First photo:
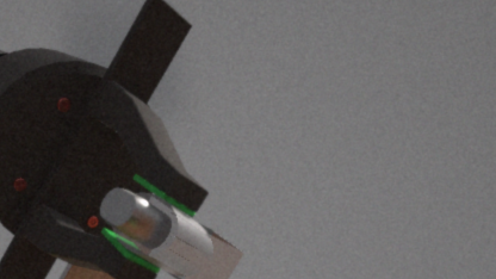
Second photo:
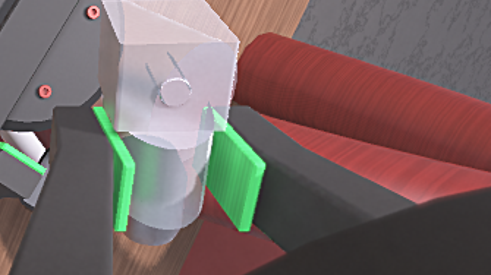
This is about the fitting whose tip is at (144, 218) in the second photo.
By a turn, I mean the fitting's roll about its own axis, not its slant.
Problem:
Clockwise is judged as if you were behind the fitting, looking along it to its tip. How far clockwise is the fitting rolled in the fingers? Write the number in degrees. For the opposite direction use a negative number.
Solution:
5
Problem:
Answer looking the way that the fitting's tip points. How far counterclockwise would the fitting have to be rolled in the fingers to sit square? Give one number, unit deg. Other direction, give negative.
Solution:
5
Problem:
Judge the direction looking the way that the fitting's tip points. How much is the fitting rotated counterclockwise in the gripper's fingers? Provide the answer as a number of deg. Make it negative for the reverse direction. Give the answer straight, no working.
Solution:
-5
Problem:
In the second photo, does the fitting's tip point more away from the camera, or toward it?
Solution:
away
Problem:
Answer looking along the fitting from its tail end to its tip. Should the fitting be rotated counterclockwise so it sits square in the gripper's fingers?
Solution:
yes
